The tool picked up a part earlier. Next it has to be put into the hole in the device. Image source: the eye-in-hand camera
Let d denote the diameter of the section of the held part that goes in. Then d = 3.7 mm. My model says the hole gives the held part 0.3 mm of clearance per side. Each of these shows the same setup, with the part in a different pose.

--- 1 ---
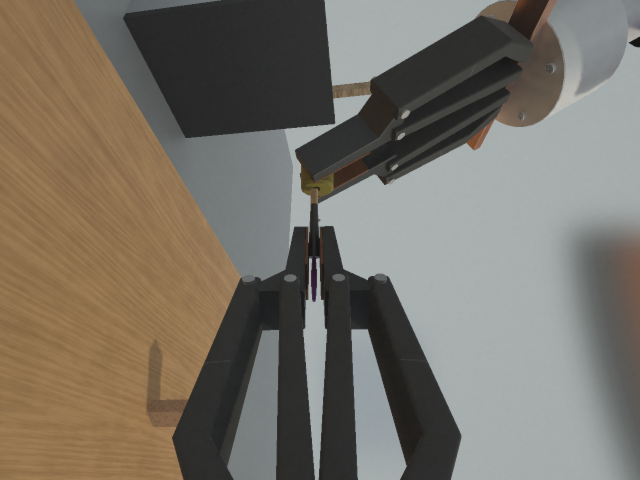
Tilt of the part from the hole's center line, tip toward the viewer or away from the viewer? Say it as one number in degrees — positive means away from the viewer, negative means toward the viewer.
-8.4

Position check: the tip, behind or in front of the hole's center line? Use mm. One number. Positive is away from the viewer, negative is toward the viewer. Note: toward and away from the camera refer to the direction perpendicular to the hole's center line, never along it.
0

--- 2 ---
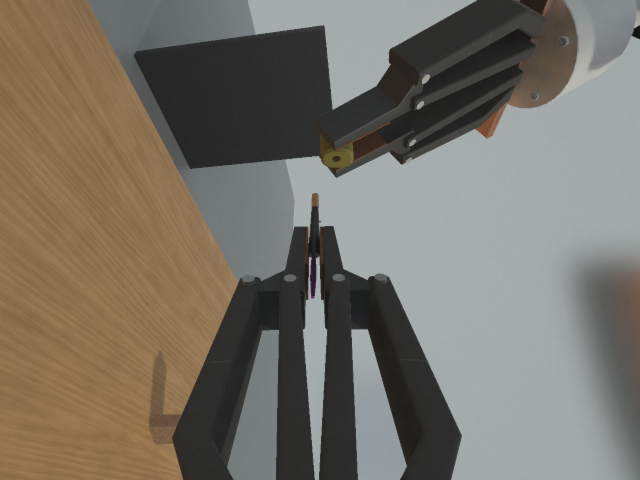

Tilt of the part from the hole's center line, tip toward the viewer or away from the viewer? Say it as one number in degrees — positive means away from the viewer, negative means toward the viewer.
-1.3

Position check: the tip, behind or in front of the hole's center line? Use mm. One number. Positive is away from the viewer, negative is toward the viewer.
13

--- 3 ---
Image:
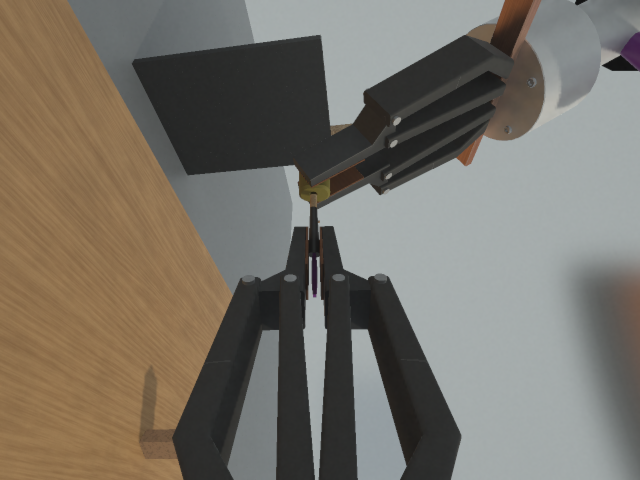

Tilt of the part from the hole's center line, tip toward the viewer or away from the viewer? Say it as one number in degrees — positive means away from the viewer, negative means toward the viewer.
0.0

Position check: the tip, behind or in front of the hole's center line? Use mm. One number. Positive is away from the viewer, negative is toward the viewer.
0

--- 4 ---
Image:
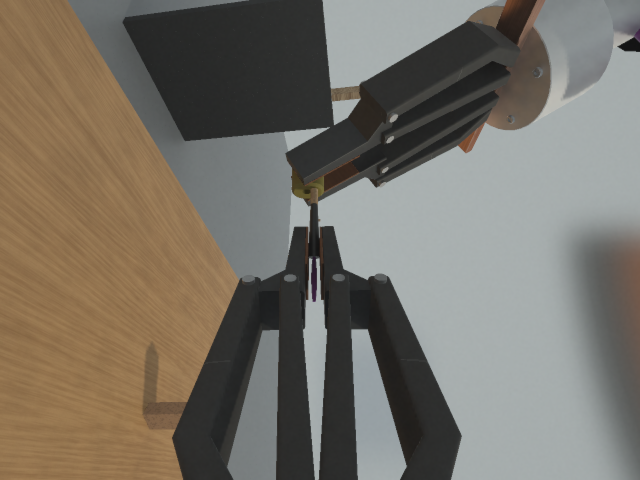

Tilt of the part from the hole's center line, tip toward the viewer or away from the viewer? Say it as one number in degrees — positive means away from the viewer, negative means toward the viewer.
-9.8

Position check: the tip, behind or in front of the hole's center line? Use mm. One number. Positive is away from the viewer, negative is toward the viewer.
-3

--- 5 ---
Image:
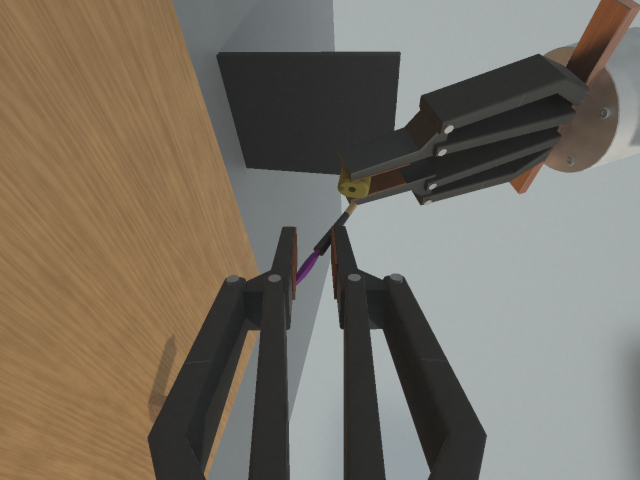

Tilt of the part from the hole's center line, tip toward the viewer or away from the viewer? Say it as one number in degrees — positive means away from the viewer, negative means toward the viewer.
2.7

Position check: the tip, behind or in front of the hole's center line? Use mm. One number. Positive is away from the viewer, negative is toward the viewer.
3

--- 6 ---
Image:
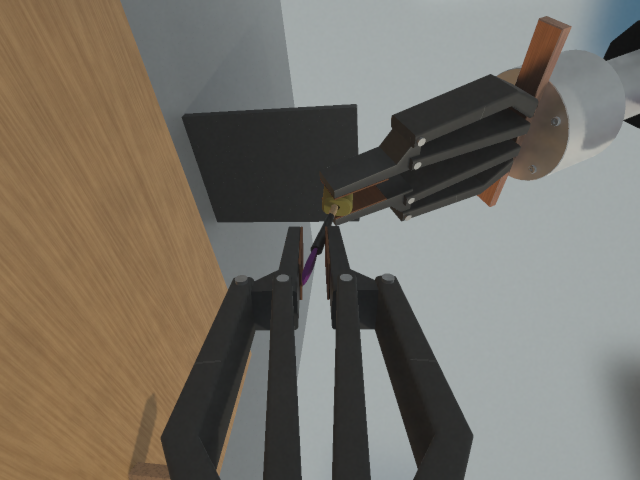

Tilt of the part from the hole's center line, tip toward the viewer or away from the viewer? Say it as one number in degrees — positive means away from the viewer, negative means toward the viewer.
6.4

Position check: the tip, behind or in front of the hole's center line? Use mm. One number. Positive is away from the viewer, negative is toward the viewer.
-1

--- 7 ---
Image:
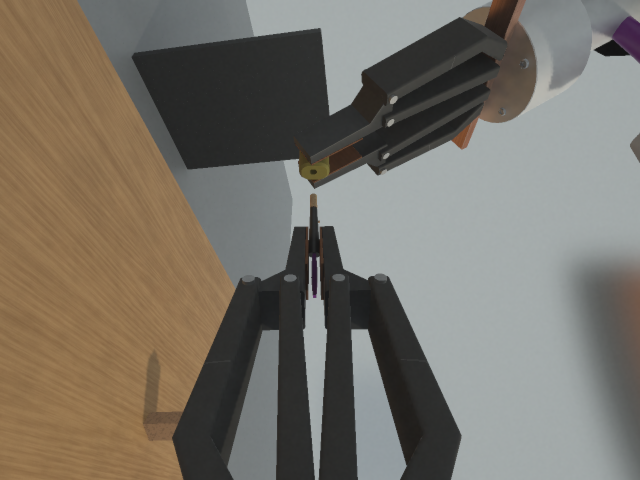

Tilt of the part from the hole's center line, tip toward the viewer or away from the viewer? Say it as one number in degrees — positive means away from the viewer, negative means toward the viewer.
0.0

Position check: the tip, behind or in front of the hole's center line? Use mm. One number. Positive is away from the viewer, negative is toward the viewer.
0
